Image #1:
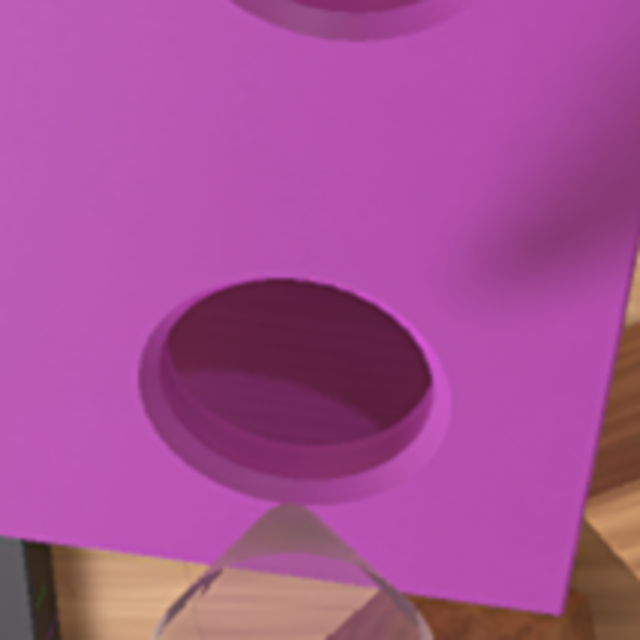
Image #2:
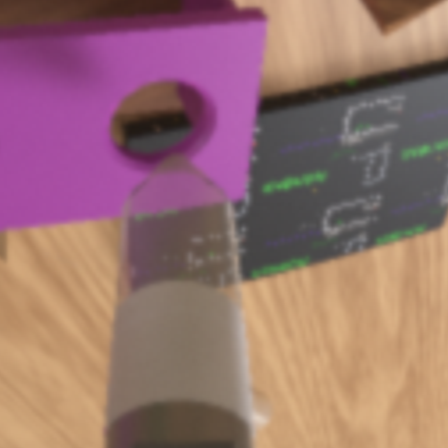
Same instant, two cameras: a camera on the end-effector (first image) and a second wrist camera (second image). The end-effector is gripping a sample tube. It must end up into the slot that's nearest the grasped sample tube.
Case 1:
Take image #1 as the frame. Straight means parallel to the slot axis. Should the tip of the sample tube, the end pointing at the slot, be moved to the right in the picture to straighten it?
Yes
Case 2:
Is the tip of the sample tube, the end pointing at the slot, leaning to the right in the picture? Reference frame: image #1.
No
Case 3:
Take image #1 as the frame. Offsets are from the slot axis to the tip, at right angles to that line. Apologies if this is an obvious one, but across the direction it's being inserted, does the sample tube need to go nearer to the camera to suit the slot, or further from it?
further
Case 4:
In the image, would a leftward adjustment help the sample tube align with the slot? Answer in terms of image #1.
Yes
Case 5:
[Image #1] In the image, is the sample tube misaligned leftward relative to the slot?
No
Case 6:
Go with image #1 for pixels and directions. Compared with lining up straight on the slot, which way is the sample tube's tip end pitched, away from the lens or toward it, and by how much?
Away from the lens, 16°
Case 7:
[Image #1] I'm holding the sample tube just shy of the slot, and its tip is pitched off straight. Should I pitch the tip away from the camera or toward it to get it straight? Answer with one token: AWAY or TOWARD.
TOWARD
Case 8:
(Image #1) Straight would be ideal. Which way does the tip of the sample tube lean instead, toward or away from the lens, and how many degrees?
Away from the lens, 16°
